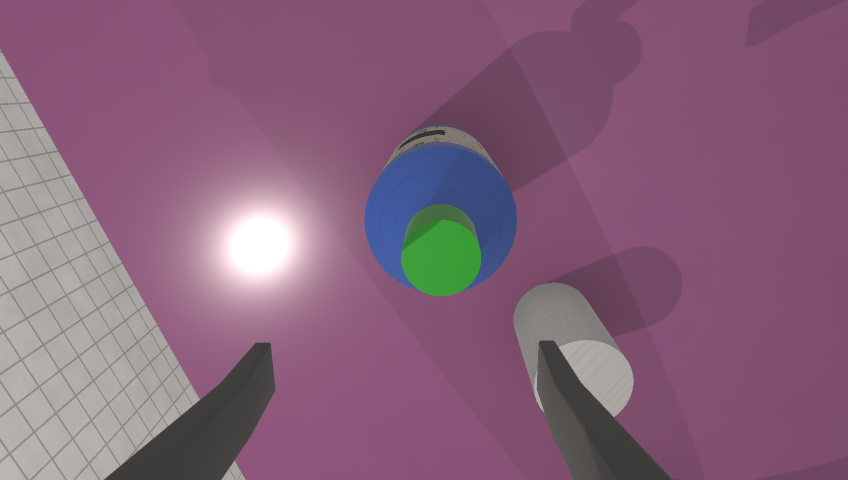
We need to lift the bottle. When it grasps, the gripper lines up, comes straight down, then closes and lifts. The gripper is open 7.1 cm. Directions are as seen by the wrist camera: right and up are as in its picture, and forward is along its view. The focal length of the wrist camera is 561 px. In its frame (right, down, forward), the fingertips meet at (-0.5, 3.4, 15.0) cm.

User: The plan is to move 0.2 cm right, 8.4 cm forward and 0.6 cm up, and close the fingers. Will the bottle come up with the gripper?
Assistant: No

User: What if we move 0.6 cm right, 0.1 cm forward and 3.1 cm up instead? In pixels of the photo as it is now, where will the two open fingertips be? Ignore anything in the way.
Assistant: (297, 253) and (560, 251)

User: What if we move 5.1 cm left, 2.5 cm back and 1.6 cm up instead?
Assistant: (18, 322) and (331, 319)

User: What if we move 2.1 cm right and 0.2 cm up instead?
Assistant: (351, 359) and (617, 357)

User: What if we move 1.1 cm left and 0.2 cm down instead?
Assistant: (233, 375) and (497, 374)
